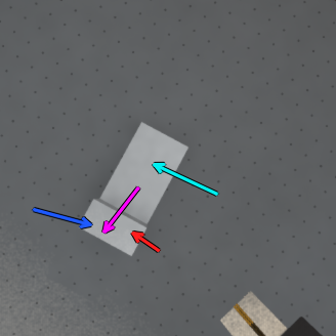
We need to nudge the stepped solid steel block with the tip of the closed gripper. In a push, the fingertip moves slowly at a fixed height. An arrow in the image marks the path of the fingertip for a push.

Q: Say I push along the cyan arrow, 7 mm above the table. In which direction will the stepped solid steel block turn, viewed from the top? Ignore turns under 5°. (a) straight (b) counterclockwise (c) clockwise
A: b

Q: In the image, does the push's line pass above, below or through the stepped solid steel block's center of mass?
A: Above it

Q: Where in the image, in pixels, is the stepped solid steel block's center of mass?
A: (127, 203)

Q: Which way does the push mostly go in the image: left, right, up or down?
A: left

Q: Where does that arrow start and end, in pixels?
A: From (216, 193) to (154, 164)
